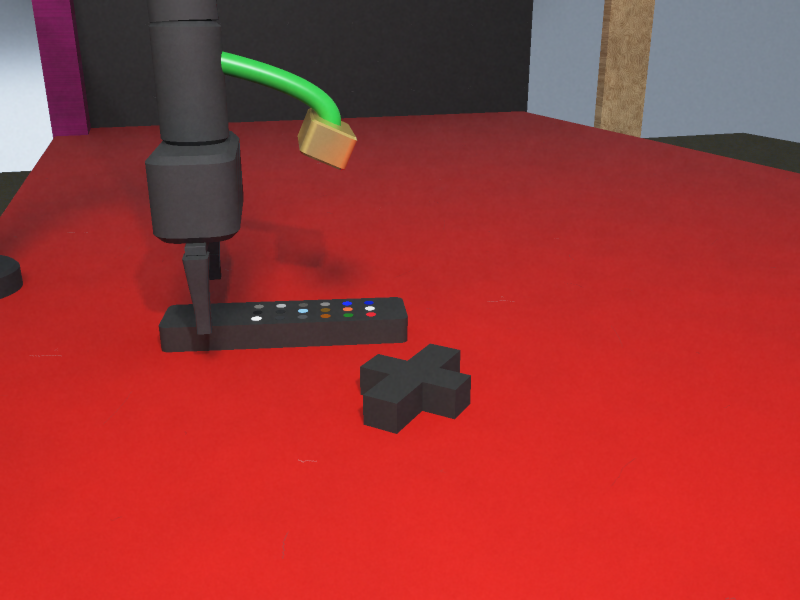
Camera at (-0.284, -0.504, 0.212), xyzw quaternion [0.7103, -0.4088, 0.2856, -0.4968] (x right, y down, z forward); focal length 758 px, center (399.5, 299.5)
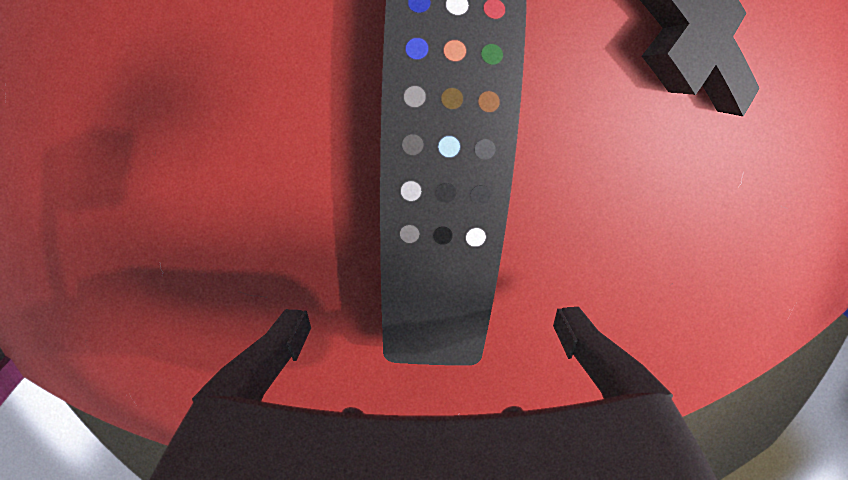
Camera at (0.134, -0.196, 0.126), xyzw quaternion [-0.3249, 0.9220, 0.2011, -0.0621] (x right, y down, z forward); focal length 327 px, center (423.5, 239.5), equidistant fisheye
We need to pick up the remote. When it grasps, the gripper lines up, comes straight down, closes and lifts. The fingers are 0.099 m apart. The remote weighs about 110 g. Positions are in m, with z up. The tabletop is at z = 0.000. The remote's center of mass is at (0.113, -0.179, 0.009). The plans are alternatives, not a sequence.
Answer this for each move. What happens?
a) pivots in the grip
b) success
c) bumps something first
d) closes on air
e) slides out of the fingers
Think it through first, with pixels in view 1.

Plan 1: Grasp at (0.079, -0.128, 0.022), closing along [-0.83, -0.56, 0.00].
Open fingertips: (210, 285) and (184, 335)
Their height above the table: 0.022 m
Way in: clear.
Between the pads: nothing. They close 0.004 m short of it.
Answer: d

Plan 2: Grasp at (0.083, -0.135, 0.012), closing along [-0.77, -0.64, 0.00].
Open fingertips: (215, 298) and (206, 349)
Their height above the table: 0.012 m
Way in: clear.
The fingers overlap it by 0.006 m from their tips.
Width at the pads: 0.045 m
Once gripped, the pads press on it about 5° from head-on.
Weight: about 110 g
Center of mass: (286, 323), 0.053 m horizontally from the middle of where it's gripped
The pads can hold that.
Answer: b
